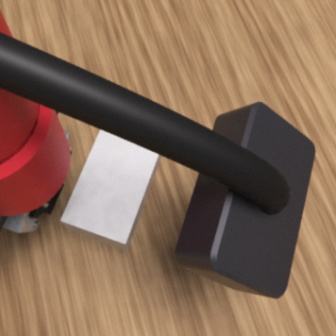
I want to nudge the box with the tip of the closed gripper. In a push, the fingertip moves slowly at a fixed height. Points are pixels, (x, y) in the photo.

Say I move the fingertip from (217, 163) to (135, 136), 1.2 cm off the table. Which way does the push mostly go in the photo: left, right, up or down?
left

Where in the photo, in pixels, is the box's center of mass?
(116, 183)

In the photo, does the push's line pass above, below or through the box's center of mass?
Above it

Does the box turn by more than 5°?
Yes
